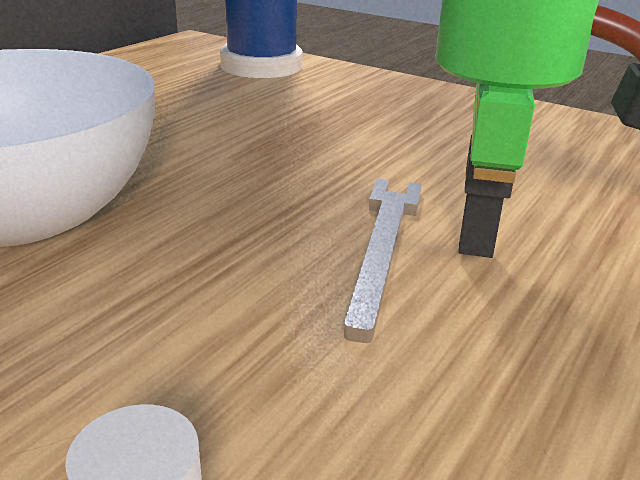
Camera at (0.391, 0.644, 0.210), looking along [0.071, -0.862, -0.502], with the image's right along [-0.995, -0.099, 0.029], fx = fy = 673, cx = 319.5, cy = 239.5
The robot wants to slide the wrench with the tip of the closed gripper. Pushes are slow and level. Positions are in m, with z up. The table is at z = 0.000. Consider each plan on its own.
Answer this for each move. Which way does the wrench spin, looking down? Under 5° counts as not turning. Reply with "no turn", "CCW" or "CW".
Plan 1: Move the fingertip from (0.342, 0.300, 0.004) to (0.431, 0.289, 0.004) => CW
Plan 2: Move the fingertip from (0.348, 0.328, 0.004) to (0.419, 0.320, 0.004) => CW
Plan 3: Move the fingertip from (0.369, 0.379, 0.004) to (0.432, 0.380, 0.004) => CW
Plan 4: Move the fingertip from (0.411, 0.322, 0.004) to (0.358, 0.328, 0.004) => CCW
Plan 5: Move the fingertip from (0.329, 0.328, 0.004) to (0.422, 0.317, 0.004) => CW
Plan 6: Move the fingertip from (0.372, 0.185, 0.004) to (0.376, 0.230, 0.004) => no turn
